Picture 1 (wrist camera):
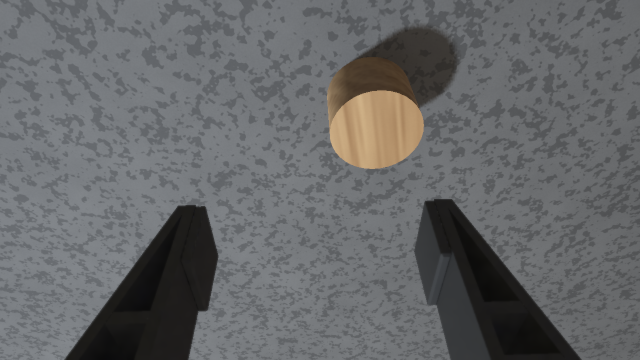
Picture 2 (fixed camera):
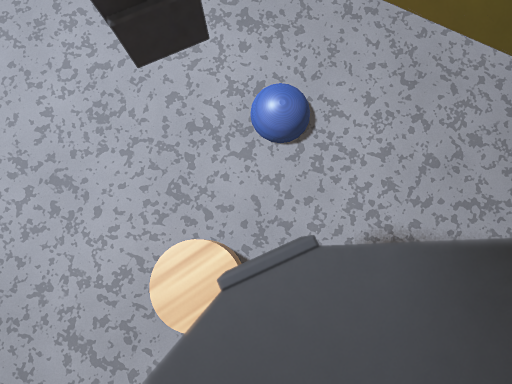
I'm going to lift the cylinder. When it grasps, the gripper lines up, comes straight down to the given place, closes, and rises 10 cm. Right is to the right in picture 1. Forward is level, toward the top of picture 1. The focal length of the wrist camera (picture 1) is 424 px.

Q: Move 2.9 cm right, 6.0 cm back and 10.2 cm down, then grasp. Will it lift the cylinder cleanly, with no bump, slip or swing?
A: No
